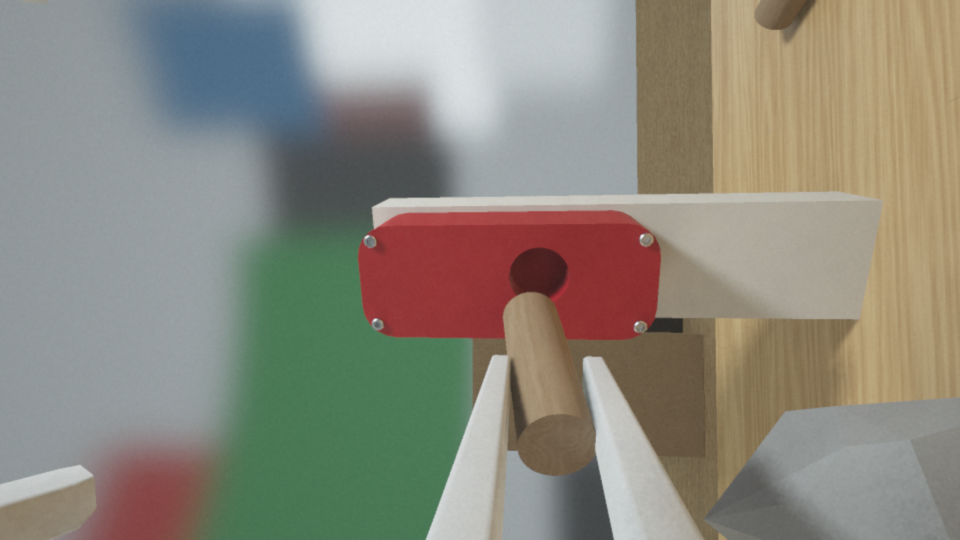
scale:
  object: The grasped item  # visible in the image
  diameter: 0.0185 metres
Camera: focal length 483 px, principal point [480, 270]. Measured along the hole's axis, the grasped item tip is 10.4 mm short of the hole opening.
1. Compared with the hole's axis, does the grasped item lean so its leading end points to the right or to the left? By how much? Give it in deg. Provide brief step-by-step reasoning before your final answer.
Leading end at [530, 316]
50 mm back along its center line: [551, 417]
If it were straight, that would be at [531, 392]
The difference has a component of 18.6 px to the right
At about 4.13 px/mm, that's 18.6 / 4.13 = 4.5 mm
Its back end leans asin(4.5 / 50) = 5° that way, so its leading end points to the left
Answer: 5° left
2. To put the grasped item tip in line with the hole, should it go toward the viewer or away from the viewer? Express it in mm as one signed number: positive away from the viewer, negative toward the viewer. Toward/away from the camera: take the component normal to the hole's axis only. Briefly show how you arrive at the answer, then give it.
Leading end at [530, 316], hole at [539, 276]
Gap along the axis ≈ 10.4 mm
Pushed straight in, it lands at [530, 305]
Its miss has a component of 28.7 px away from the viewer
Scale that way ≈ 2.65 px/mm
Offset = 28.7 / 2.65 = 10.8 mm
Answer: -10.8
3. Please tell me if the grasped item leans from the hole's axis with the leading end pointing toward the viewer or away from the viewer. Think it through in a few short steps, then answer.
Leading end at [530, 316]
50 mm back along its center line: [551, 417]
If it were straight, that would be at [531, 392]
The difference has a component of 27.1 px away from the viewer
At about 3.64 px/mm, that's 27.1 / 3.64 = 7.4 mm
Its back end leans asin(7.4 / 50) = 9° that way, so its leading end points toward the viewer
Answer: Toward
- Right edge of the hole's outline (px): [569, 275]
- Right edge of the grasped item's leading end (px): [557, 314]
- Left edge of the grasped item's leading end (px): [503, 318]
